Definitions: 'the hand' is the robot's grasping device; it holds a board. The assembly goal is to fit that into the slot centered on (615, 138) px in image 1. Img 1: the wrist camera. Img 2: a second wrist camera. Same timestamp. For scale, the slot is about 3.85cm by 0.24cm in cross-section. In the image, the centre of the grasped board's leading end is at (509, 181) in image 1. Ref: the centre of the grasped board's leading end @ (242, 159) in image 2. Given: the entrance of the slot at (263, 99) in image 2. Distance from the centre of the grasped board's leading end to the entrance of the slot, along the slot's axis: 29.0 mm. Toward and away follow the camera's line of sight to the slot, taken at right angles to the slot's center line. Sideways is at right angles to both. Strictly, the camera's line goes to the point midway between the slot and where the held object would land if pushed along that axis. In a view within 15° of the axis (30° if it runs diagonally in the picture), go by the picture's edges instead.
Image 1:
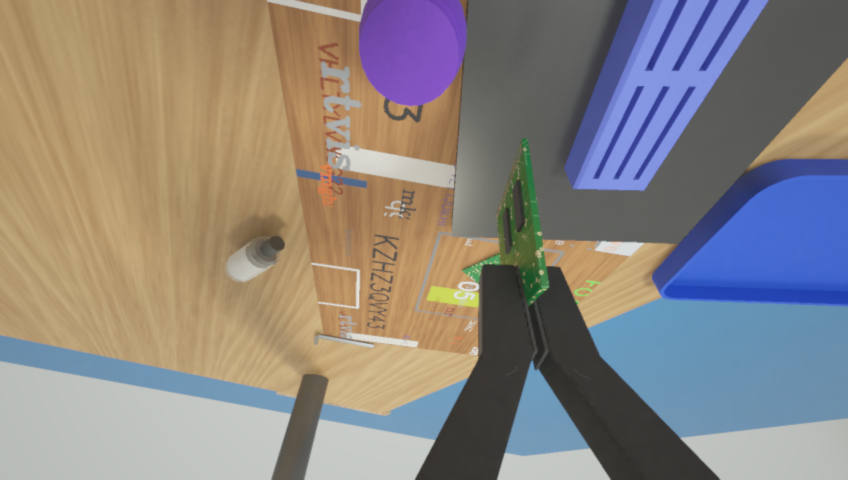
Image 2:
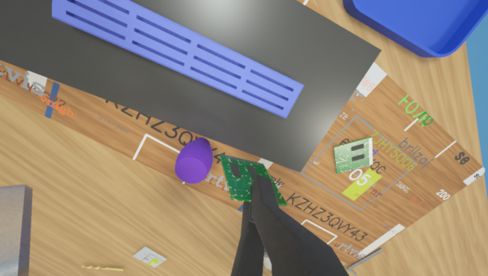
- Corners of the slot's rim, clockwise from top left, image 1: (637, 86), (644, 86), (598, 179), (592, 178)
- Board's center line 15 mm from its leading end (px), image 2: (248, 172)
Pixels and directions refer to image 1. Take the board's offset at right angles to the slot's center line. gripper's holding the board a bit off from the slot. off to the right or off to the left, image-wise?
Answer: to the left
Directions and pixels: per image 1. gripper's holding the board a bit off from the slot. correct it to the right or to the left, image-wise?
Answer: to the right
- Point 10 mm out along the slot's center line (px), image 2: (264, 102)
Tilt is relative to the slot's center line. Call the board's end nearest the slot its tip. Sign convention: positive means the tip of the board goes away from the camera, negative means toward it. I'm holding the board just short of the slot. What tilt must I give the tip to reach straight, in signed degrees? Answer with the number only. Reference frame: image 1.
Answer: 12.2
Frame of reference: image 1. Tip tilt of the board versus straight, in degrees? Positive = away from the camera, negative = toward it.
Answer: -12.2°
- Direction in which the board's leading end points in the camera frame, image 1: [0.05, -0.89, 0.46]
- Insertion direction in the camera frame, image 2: [-0.03, -0.40, 0.91]
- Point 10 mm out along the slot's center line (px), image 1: (625, 152)
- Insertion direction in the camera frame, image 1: [0.06, -0.75, 0.66]
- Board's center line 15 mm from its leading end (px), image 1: (513, 220)
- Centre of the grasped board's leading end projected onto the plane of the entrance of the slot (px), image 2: (241, 143)
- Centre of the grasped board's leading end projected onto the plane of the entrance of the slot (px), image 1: (500, 135)
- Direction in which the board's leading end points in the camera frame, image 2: [-0.26, -0.47, 0.84]
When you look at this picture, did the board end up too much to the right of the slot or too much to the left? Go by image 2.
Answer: left
